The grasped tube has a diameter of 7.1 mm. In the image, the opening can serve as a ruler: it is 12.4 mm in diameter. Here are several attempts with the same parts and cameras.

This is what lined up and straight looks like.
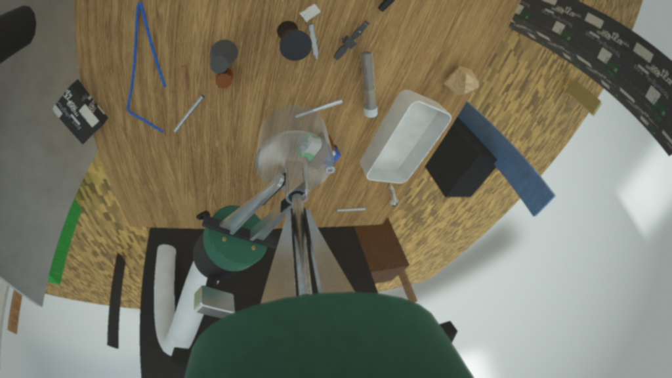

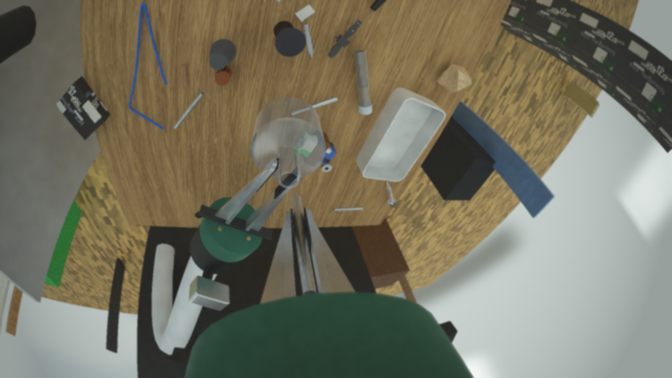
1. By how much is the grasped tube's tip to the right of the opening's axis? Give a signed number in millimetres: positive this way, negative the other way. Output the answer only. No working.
4.1
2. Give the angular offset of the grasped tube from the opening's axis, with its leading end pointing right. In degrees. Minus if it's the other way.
-2
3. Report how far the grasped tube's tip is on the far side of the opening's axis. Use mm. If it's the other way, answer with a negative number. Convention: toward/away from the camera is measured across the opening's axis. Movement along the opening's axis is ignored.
5.9
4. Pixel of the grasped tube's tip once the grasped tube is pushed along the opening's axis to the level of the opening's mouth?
(294, 185)
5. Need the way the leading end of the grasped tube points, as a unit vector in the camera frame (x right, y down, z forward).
[-0.19, -0.65, 0.74]

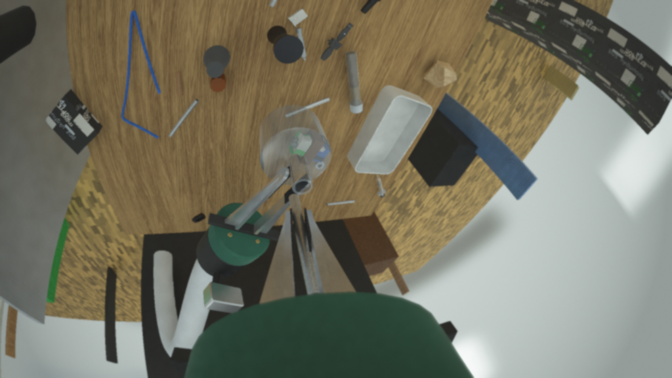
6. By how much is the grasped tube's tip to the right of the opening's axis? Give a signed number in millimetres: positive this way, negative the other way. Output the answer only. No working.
-7.9
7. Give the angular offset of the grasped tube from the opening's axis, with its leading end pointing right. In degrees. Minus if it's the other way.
0
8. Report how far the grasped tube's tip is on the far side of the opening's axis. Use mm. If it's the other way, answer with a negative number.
-9.4
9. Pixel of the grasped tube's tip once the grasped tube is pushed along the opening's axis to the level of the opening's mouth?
(290, 180)
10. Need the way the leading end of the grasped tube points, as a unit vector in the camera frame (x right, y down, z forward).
[-0.23, -0.69, 0.69]
